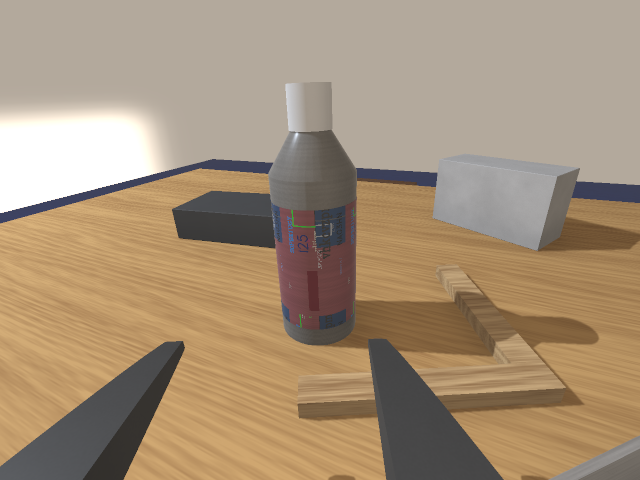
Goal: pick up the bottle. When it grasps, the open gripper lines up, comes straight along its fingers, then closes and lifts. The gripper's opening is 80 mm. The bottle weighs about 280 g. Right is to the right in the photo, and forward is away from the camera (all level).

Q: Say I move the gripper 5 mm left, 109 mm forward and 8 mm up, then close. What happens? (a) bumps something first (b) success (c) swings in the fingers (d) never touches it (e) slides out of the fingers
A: a

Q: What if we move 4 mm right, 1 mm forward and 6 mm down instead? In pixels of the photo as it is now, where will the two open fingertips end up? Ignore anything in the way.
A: (196, 352) and (376, 350)

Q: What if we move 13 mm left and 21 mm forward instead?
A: (173, 314) and (334, 312)
